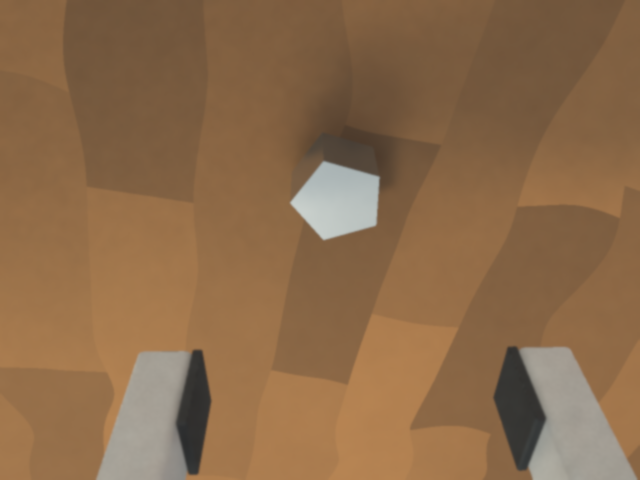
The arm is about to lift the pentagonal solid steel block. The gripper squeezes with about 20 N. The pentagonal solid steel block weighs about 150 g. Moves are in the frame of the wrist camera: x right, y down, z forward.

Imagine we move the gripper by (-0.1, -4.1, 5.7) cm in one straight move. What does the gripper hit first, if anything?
Nothing

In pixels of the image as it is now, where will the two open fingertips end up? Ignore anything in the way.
(237, 221) and (444, 219)

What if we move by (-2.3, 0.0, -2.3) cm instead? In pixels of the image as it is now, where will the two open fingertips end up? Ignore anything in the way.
(77, 402) and (428, 398)
